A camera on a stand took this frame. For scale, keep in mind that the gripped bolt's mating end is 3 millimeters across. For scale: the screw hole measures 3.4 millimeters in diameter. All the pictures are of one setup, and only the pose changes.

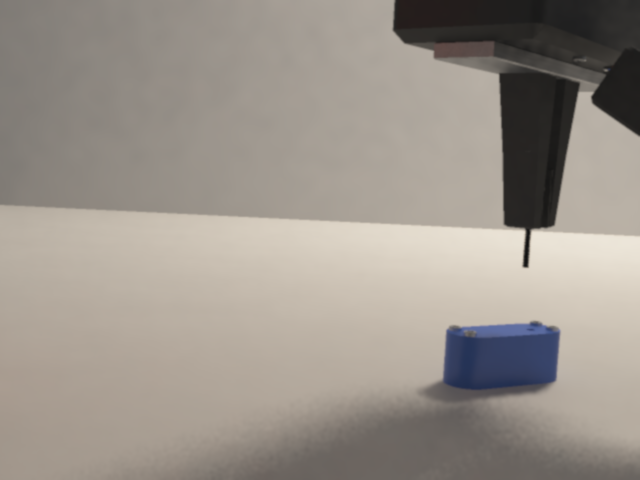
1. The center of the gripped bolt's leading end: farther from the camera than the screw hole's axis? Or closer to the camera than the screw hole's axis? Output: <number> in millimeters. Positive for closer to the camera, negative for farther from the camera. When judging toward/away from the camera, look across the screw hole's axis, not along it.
-4
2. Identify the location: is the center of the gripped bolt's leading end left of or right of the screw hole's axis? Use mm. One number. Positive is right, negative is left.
-4

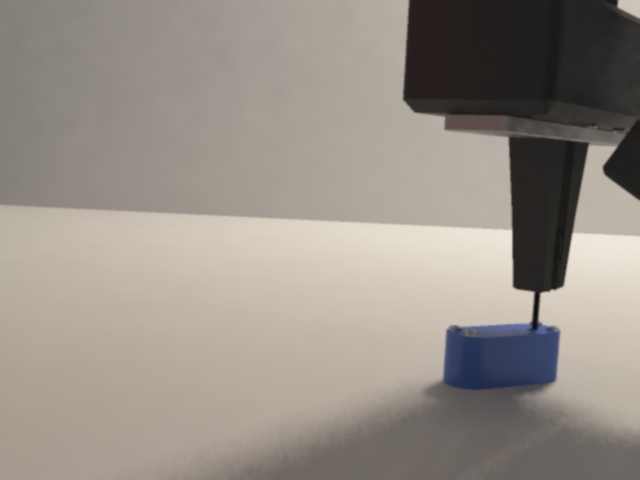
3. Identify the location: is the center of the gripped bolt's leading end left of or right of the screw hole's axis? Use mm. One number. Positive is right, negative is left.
1

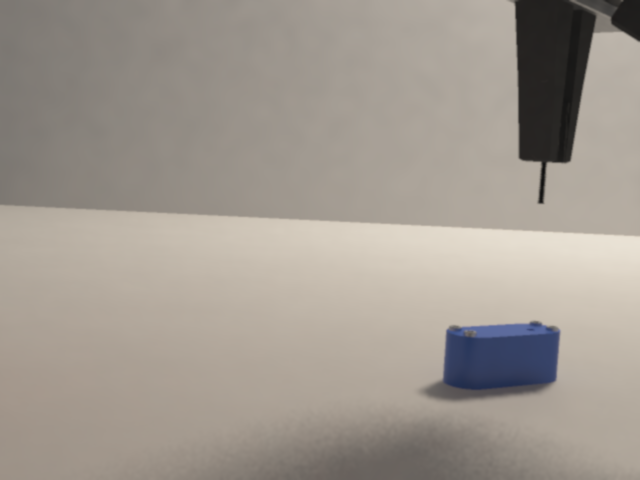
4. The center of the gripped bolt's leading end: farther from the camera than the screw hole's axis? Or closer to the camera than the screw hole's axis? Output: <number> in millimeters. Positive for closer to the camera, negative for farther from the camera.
0
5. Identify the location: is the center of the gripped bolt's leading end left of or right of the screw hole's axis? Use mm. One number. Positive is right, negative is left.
0

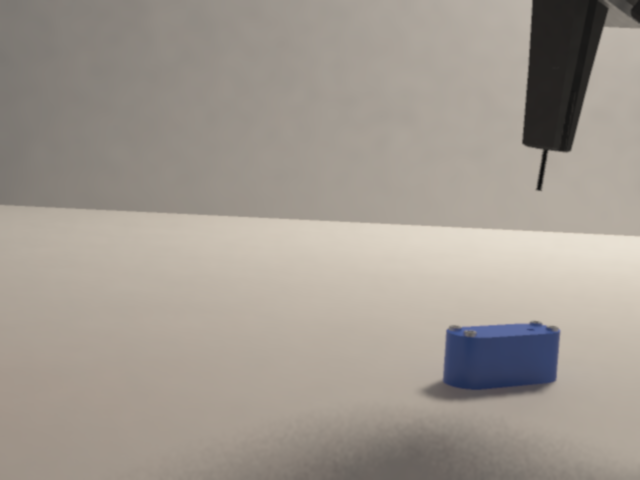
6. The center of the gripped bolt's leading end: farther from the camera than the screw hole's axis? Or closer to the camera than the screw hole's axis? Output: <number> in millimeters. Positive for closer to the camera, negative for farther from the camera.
-1
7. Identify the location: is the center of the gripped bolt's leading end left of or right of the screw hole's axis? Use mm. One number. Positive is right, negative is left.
-1

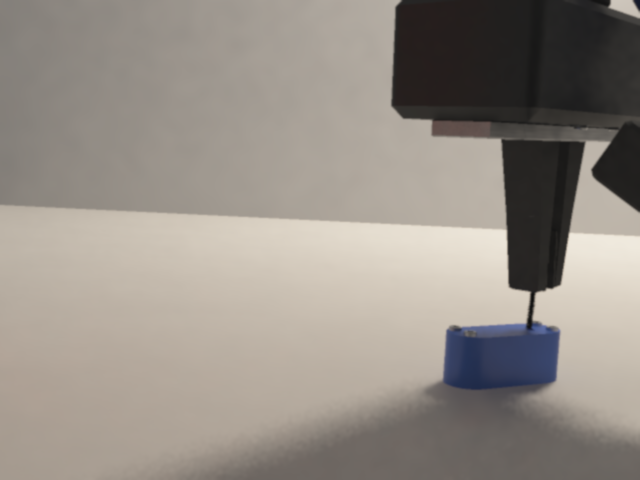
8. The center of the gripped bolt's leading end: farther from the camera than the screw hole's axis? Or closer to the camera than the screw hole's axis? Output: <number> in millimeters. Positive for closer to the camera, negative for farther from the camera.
0
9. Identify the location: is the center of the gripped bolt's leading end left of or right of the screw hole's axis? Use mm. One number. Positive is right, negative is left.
-1

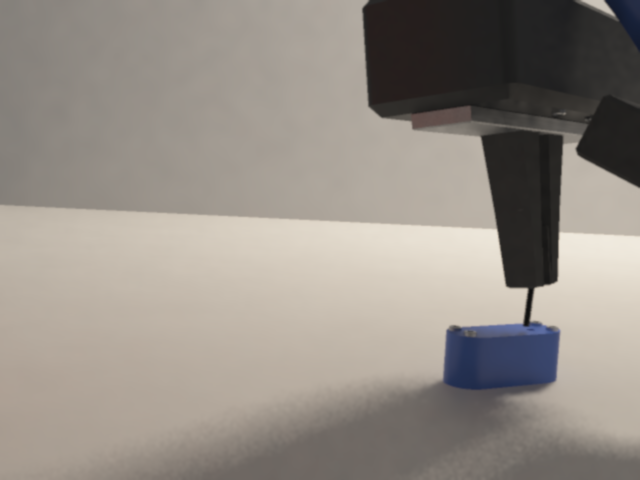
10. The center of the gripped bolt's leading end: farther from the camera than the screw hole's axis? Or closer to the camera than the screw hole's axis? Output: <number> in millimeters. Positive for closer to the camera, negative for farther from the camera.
5
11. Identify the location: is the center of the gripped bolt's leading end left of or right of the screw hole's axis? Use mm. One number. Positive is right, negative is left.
-2

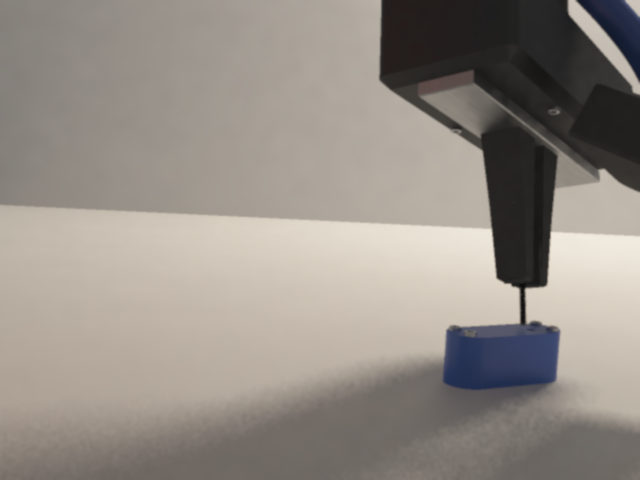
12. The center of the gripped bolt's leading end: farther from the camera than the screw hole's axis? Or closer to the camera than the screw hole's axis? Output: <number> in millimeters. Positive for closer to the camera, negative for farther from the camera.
-1
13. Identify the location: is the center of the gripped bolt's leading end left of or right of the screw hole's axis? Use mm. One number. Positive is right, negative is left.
-3

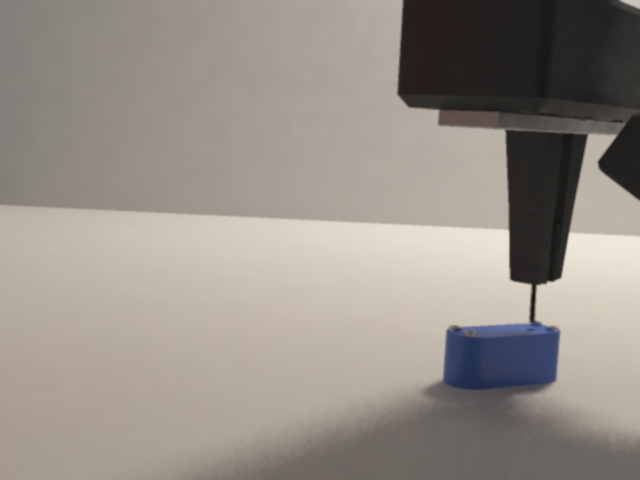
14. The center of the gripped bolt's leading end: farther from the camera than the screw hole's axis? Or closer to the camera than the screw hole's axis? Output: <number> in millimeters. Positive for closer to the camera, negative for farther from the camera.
1
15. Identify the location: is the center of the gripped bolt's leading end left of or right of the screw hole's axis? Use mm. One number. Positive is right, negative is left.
0
